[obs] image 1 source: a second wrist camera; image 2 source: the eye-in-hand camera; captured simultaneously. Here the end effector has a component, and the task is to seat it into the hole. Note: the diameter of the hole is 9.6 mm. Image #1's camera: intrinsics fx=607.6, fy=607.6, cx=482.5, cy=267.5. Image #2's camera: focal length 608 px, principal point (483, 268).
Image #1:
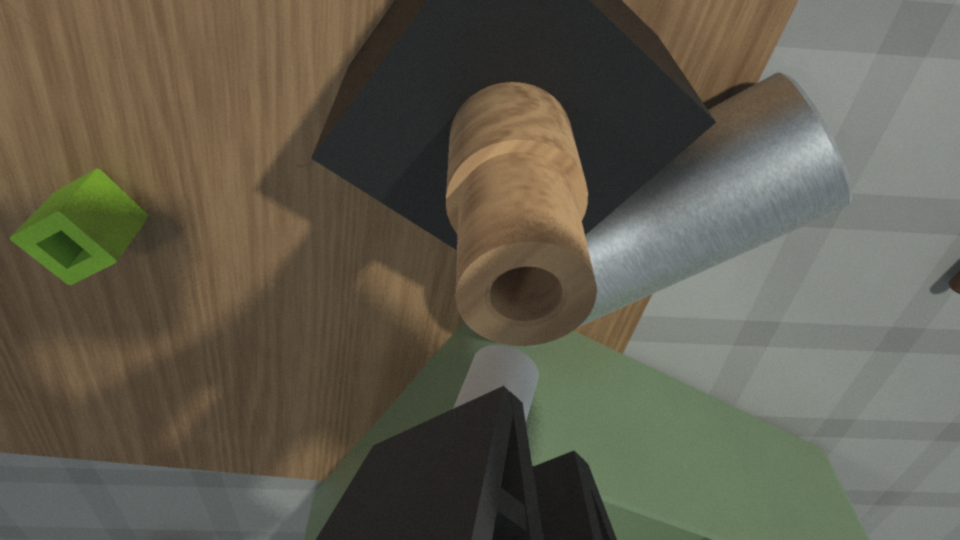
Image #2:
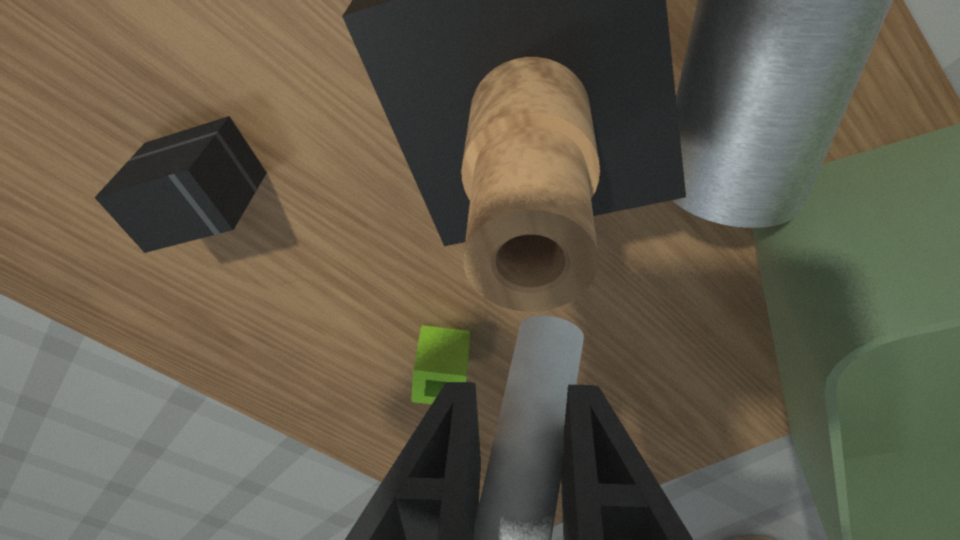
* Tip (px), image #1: (505, 369)
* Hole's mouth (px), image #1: (526, 297)
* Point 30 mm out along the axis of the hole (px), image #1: (548, 518)
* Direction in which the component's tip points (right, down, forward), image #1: [0.28, -0.60, 0.75]
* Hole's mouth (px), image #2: (530, 264)
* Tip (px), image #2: (551, 332)
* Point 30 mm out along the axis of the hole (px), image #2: (531, 464)
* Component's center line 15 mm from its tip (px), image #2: (530, 441)
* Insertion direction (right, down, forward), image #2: [0.05, -0.67, 0.74]
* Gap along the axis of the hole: 7 mm
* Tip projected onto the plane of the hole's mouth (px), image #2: (549, 294)
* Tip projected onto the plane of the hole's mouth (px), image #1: (503, 327)
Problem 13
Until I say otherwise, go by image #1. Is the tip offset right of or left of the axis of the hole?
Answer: Left
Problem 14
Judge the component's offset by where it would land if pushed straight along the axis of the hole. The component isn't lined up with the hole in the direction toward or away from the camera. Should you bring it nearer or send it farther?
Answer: Nearer
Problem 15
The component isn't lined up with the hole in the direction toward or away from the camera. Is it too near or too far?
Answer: Too far
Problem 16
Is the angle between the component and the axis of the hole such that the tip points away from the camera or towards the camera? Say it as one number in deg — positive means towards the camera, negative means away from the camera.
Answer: -3
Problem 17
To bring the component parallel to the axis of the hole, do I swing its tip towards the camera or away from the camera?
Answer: Towards
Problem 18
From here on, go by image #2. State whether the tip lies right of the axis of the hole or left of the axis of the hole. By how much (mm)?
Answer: 3 mm right
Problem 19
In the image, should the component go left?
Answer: Yes
